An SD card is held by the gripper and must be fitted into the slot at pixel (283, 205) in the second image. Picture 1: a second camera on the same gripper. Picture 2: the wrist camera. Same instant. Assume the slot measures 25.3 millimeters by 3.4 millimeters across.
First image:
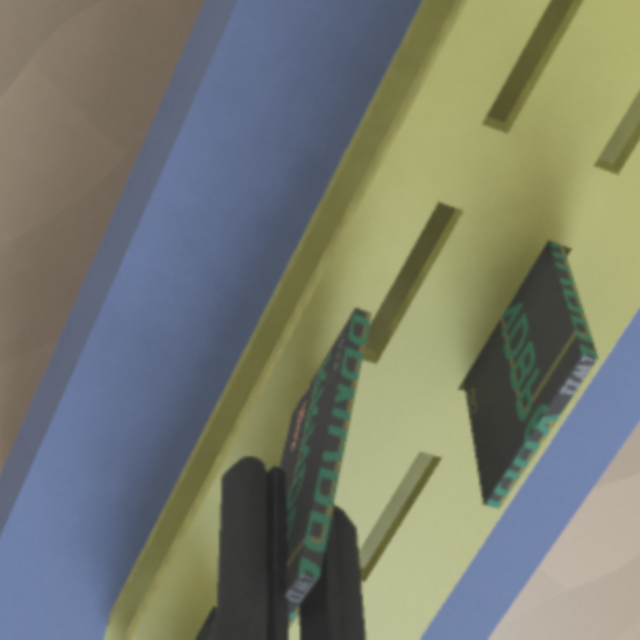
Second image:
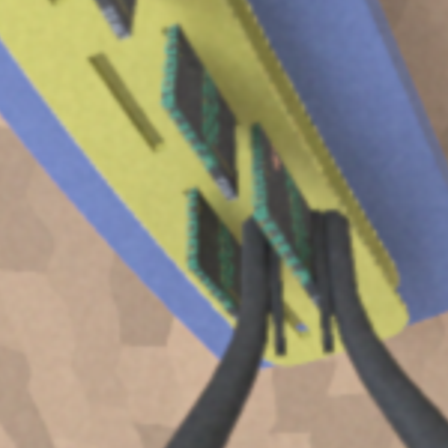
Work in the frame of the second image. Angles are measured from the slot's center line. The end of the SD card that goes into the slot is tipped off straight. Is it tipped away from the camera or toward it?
away

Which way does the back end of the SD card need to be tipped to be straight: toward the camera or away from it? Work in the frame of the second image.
The back end needs to be tipped away from the camera.

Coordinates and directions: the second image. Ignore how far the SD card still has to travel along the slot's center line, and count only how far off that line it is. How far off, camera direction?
13 mm too close to the camera.

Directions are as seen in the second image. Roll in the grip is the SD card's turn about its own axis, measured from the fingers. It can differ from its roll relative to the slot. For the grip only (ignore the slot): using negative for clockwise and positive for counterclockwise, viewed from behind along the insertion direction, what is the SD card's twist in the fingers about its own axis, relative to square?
24.6°

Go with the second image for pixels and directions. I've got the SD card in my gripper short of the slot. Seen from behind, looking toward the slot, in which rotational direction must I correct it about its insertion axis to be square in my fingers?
Clockwise
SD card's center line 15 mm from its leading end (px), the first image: [305, 474]
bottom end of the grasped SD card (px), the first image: [330, 363]
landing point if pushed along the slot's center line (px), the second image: [282, 160]
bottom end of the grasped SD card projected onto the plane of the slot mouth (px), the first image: [330, 345]
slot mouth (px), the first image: [406, 285]
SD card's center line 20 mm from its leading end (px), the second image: [291, 228]
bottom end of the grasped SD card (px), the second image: [283, 172]
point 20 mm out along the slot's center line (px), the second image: [292, 281]

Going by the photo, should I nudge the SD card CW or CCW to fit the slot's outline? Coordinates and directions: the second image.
Nudge it 3.2° CW.

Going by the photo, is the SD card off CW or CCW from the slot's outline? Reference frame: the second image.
It's off 3.2° CCW.
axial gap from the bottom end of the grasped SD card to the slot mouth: 3 mm
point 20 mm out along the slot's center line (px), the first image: [418, 403]
